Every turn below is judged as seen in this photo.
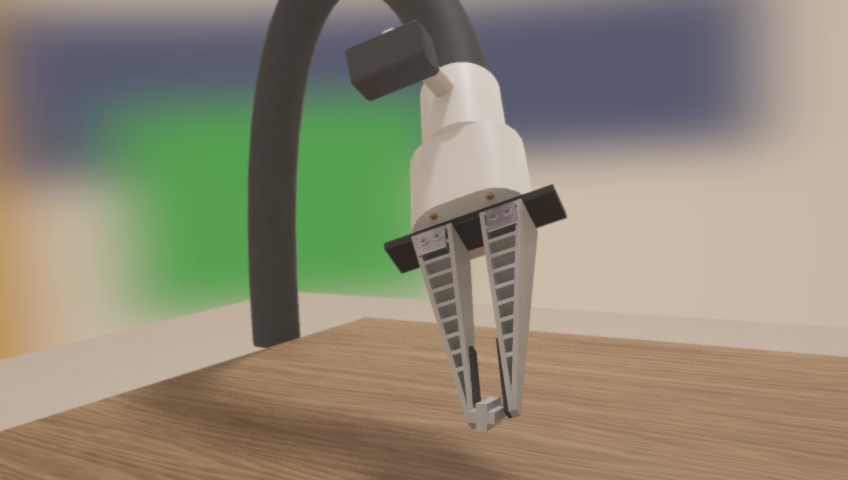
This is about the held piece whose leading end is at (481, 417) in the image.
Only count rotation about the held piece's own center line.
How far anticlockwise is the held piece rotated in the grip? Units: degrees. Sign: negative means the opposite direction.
-17.1
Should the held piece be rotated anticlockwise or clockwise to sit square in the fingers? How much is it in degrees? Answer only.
Anticlockwise, 17.1 deg
